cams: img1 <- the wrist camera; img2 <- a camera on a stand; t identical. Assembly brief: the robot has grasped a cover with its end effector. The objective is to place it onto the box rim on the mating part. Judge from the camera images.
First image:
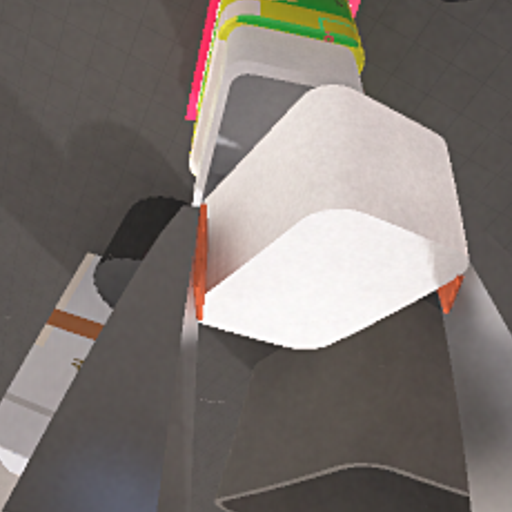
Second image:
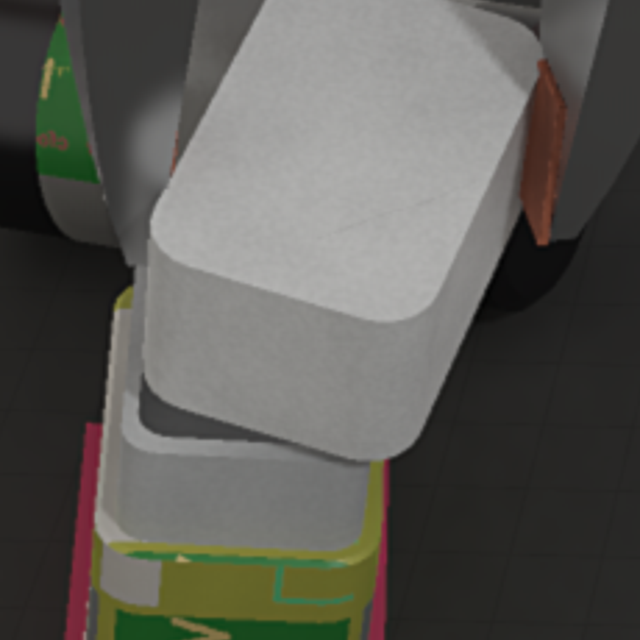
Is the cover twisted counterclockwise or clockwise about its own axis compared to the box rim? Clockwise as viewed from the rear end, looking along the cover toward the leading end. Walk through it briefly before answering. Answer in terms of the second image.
Across its leading end, its midline runs from (205, 240) to (471, 320)
Matched to the box rim, that would run from (195, 272) to (479, 287)
So it's rolled about 18° clockwise
Final answer: clockwise
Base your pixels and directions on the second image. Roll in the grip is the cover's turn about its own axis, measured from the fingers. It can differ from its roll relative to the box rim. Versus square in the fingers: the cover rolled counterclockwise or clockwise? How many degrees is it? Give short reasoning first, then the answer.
Across its leading end, its midline runs from (205, 240) to (471, 320)
Square in the fingers, that would run from (197, 295) to (476, 265)
So it's rolled about 30° clockwise
Final answer: clockwise, 30°
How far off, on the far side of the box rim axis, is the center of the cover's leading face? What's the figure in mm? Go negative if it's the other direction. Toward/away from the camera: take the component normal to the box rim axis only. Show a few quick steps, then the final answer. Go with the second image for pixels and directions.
The second image: leading end at (338, 280), box rim at (254, 326)
The first image: leading end at (317, 182), box rim at (271, 158)
Let g be the gap along the axis, d the offset away from the second image's camera, and s the offset to the right in the second image
s ≈ 8.4 mm
In the second image it looks 5.8 mm out along the axis: 0.74 g + 0.67 d - 0.01 s = 5.8
In the first image it looks 4.6 mm out along the axis: 0.66 g - 0.72 d + 0.22 s = 4.6
Solving: g = 6.2 mm, d = 1.9 mm
Final answer: 1.9
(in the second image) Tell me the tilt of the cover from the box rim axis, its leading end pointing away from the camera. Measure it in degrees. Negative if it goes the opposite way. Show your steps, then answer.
If it were straight, the cover would be seen about 49° from end-on
It's seen about 40° from end-on
Its rear end leans 49 - 40 = 9° towards the camera, so its leading end points away from the camera
Final answer: 9
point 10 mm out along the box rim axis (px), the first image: (272, 194)
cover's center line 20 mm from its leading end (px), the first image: (318, 275)
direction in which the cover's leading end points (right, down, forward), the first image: [0.07, -0.71, 0.70]
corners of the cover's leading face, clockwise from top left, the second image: (279, 96), (537, 174), (401, 476), (125, 393)
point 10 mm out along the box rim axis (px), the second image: (261, 258)
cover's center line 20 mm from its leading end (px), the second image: (350, 160)
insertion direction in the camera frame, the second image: [-0.22, 0.78, 0.59]
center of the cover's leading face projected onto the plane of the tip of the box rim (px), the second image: (333, 322)
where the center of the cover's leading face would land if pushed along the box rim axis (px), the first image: (315, 160)
